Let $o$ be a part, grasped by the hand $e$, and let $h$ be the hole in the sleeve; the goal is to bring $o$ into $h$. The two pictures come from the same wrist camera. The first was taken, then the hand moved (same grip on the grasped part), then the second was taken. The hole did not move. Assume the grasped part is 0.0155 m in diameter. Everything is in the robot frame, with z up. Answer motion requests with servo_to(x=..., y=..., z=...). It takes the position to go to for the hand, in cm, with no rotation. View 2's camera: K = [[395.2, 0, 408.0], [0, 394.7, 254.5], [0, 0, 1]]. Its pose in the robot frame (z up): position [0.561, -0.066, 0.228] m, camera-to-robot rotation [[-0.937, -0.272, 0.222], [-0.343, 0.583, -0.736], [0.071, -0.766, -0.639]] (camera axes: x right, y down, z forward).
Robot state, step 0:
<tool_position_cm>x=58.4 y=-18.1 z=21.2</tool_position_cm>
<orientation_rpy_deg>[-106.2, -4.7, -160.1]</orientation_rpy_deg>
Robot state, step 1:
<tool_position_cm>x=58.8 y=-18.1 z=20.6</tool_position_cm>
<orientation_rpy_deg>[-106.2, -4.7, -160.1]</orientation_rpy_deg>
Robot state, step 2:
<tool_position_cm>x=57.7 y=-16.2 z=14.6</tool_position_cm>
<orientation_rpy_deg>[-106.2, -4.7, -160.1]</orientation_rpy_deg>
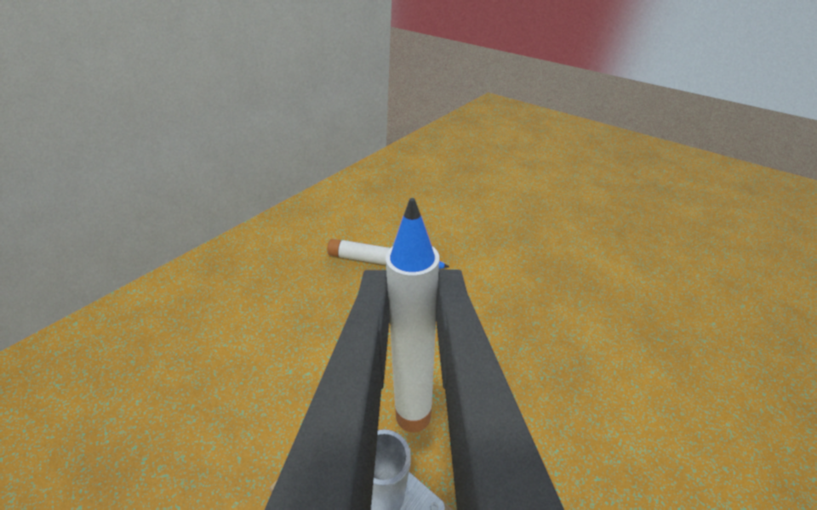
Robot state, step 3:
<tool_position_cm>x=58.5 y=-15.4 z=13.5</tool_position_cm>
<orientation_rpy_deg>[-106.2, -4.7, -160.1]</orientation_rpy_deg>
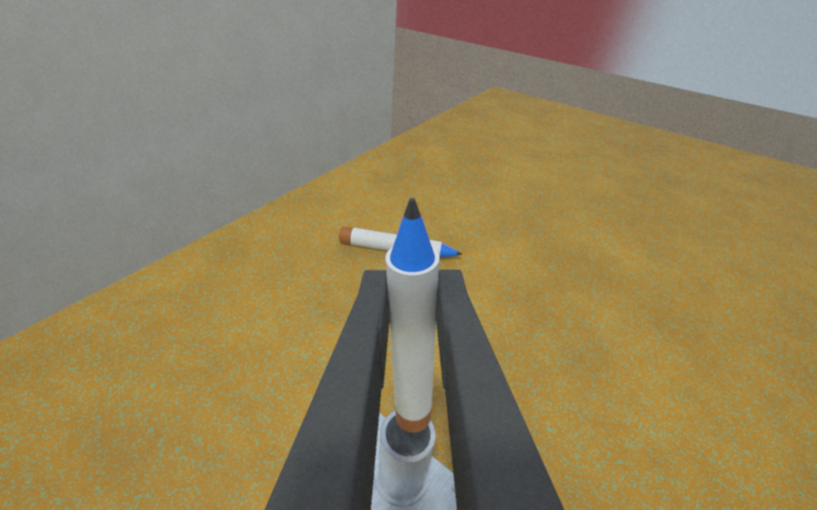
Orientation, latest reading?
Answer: [-106.2, -4.7, -160.1]
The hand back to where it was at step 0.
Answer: servo_to(x=58.4, y=-18.1, z=21.2)
